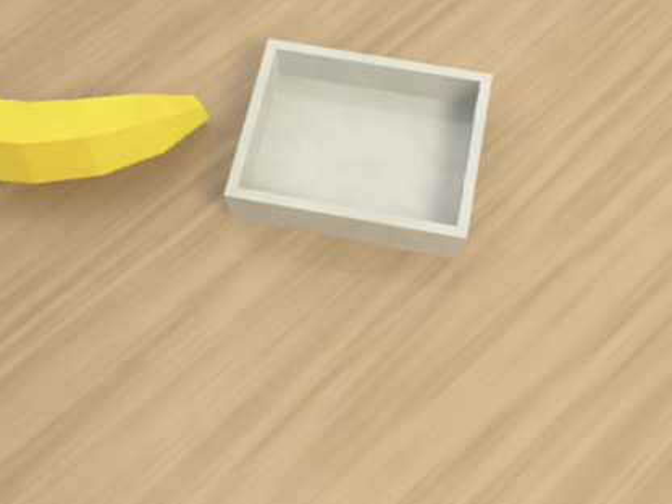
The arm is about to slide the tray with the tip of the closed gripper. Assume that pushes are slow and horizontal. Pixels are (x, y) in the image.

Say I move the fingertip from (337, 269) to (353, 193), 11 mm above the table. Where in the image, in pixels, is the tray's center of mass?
(362, 150)

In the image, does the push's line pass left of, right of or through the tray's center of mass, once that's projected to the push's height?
Through it

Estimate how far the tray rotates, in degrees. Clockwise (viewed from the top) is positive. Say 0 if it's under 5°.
0
